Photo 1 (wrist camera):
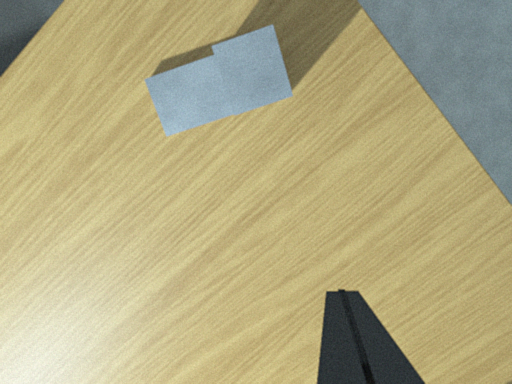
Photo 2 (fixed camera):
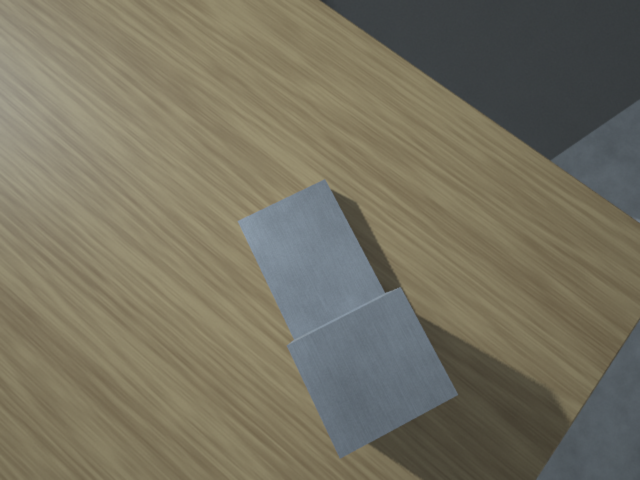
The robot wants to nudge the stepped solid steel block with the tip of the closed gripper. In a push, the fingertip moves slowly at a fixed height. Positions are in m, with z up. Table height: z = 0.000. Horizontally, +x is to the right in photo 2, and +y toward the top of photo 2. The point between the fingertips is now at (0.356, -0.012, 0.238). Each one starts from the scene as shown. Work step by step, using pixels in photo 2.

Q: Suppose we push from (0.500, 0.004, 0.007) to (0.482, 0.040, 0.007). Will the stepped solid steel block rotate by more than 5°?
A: Center of mass: (349, 333)
Path: (442, 431) to (408, 365)
Looking along the push, its line passes 0.023 m right of the center of mass.
Pushing on the right turns it counterclockwise.
Answer: Yes

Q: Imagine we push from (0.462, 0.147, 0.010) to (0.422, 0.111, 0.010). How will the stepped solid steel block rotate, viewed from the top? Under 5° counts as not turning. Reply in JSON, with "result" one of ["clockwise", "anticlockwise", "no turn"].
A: Center of mass: (349, 333)
Path: (370, 187) to (306, 244)
Looking along the push, its line passes 0.055 m right of the center of mass.
Pushing on the right turns it counterclockwise.
Answer: {"result": "anticlockwise"}

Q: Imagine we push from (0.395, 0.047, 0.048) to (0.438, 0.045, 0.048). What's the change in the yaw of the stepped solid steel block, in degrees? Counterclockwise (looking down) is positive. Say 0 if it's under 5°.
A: Center of mass: (349, 333)
Path: (246, 360) to (334, 364)
Looking along the push, its line passes 0.014 m right of the center of mass.
Pushing on the right turns it counterclockwise.
Answer: 9

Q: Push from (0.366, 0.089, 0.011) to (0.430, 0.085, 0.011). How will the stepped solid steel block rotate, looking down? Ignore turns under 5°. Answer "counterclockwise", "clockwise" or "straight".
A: Center of mass: (349, 333)
Path: (212, 280) to (318, 288)
Looking along the push, its line passes 0.024 m left of the center of mass.
Pushing on the left turns it clockwise.
Answer: clockwise
